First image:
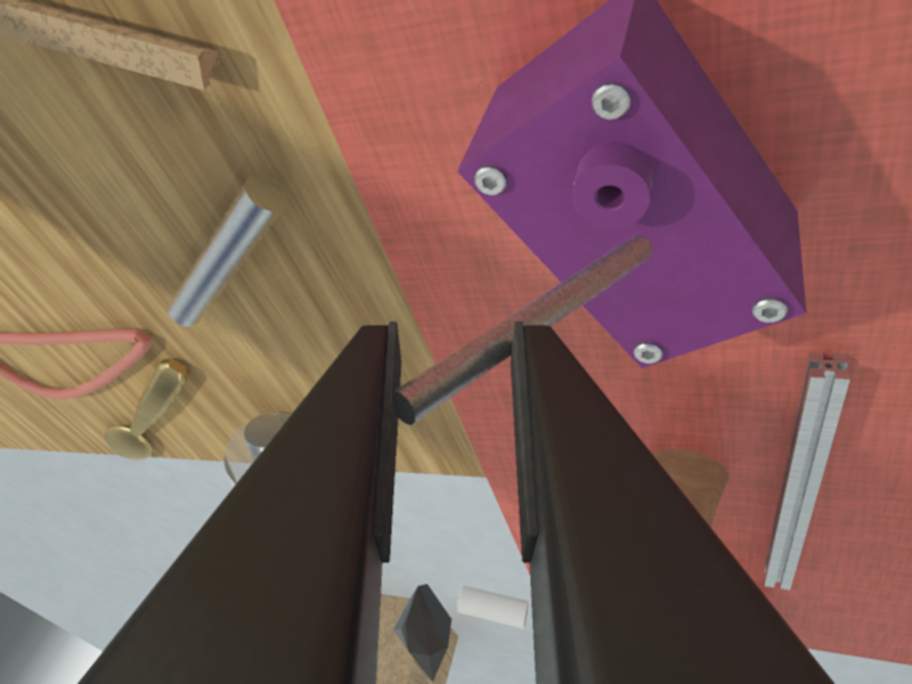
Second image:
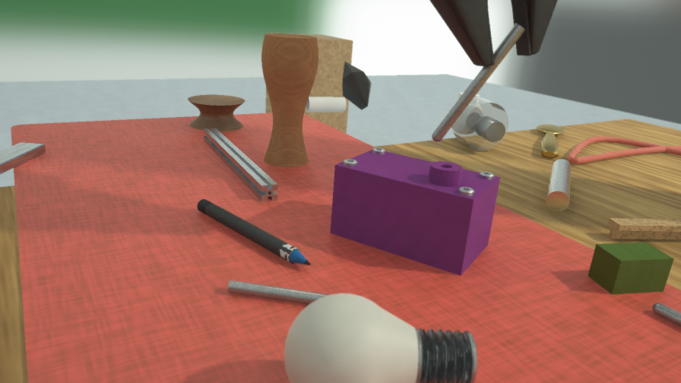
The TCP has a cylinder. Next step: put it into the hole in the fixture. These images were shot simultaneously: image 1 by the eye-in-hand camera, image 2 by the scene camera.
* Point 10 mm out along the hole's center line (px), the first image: (603, 230)
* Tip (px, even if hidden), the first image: (645, 244)
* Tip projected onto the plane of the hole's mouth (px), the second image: (430, 166)
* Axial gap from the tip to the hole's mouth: 1.2 cm

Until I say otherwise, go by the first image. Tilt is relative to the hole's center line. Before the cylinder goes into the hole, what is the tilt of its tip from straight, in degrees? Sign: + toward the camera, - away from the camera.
-11°

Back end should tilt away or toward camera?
away
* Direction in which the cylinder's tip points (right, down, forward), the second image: [-0.55, 0.77, 0.32]
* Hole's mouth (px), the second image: (446, 165)
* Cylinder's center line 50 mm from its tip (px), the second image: (505, 46)
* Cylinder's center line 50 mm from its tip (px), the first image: (453, 373)
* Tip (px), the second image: (434, 140)
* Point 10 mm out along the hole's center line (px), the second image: (449, 145)
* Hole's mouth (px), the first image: (609, 198)

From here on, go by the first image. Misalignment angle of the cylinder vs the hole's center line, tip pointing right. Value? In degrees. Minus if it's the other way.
28

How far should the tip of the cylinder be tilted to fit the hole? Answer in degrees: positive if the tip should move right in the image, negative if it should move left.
-28°
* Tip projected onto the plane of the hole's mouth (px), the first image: (651, 204)
